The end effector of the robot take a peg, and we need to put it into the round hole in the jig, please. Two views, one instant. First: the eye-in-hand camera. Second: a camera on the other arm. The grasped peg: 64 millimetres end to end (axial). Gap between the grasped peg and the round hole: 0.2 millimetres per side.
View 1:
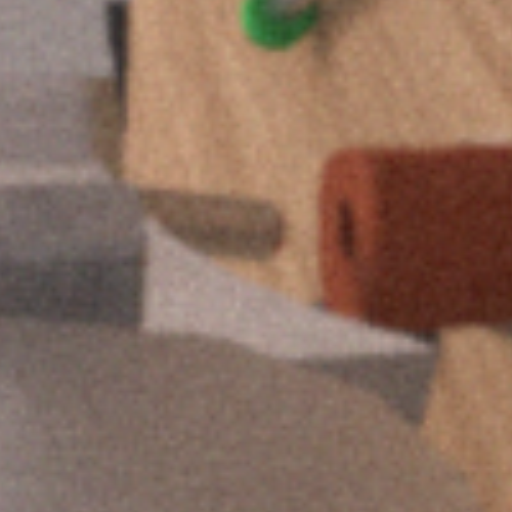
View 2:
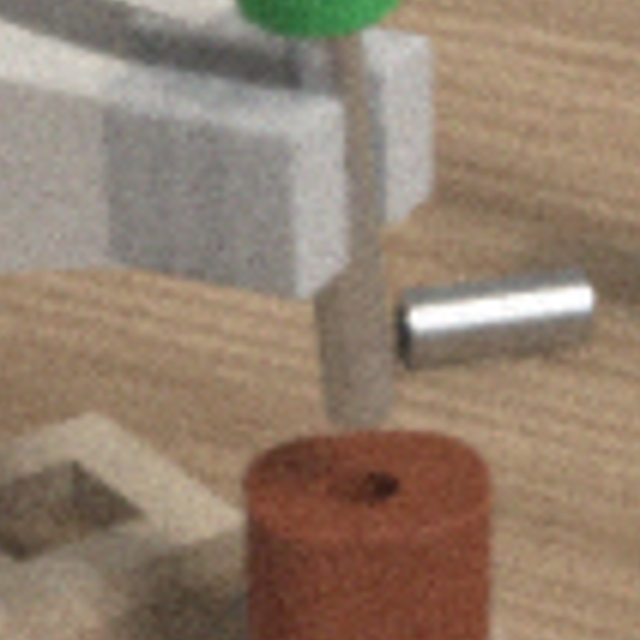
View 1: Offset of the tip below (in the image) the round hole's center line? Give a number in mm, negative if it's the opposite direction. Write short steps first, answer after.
Tip at [279, 233], round hole at [345, 231]
Gap along the axis ≈ 8.7 mm
Pushed straight in, it lands at [345, 231]
Its miss has a component of 0.2 px up in the image
Scale that way ≈ 7.84 px/mm
Offset = 0.2 / 7.84 = 0.0 mm
=> 0.0

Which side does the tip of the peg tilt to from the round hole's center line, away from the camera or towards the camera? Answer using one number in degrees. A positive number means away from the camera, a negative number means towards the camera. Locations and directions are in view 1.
5

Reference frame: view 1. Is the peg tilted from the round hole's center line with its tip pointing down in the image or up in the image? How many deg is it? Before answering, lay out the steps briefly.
Tip at [279, 233]
10 mm back along its center line: [202, 224]
If it were straight, that would be at [201, 236]
The difference has a component of 11.2 px up in the image
At about 8.02 px/mm, that's 11.2 / 8.02 = 1.4 mm
Its rear end leans asin(1.4 / 10) = 8° that way, so its tip points down in the image
=> Down, 8 degrees

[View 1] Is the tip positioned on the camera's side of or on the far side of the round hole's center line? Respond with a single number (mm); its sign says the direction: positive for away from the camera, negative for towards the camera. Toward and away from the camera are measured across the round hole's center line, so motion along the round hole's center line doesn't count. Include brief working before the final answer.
View 1: tip at [279, 233], round hole at [345, 231]
View 2: tip at [360, 417], round hole at [361, 484]
Let g be the gap along the axis, d the offset away from view 1's camera, and s the offset downward in view 1
s ≈ 0.0 mm
In view 1 it looks 8.4 mm out along the axis: 0.96 g + 0.27 d = 8.4
In view 2 it looks 0.0 mm across the axis (right is positive): 0.99 d - 0.11 s = 0.0
Solving: g = 8.8 mm, d = 0.0 mm
=> 0.0
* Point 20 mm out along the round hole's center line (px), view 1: [191, 236]
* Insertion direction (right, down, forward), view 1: [1.00, -0.02, 0.04]
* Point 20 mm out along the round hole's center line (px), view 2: [359, 327]
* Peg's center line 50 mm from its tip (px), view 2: [323, 30]
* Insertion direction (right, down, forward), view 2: [-0.04, 0.93, 0.38]
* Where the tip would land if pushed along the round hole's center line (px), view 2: [361, 485]

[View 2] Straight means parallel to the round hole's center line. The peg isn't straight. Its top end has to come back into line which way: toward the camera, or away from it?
away
